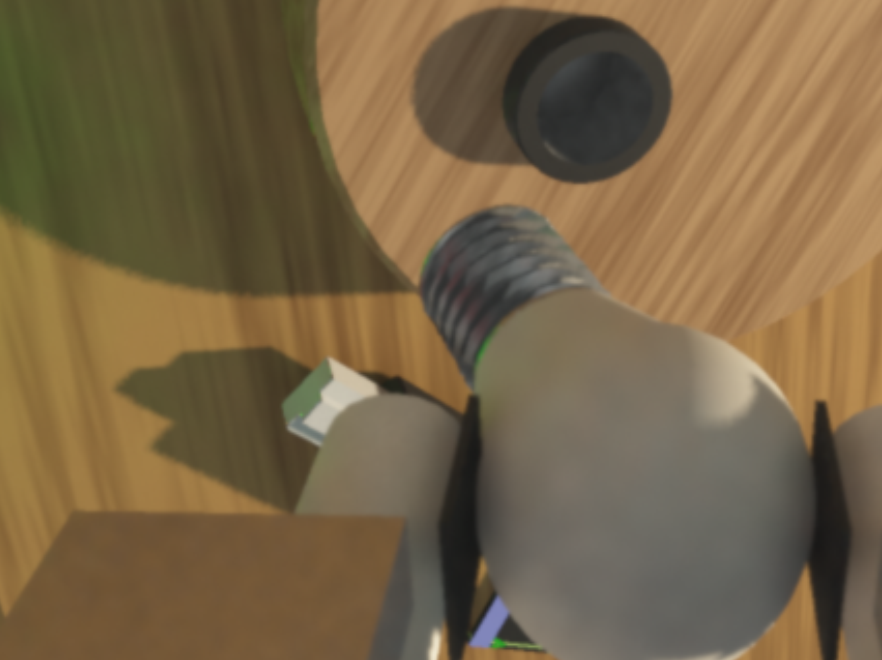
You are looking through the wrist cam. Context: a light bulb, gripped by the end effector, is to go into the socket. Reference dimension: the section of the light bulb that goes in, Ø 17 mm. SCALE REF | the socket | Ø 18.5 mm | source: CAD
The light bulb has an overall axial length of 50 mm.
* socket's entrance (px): (596, 109)
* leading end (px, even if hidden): (487, 265)
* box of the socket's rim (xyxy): [537, 51, 653, 165]
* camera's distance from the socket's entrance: 17.2 cm
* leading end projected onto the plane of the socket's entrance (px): (410, 121)
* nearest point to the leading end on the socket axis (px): (711, 237)
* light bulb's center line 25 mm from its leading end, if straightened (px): (562, 404)

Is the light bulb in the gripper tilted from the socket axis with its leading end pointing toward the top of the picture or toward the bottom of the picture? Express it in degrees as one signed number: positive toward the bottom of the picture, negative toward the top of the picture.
-5.2

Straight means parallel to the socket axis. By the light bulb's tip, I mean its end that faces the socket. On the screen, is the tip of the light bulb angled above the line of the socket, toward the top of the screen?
Yes

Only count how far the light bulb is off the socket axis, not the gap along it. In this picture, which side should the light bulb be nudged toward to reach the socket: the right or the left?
It should be nudged toward the right.

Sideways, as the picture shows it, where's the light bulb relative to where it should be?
Too far left

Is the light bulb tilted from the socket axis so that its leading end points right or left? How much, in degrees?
6.4° left

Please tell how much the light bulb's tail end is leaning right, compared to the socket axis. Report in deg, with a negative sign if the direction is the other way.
6.4
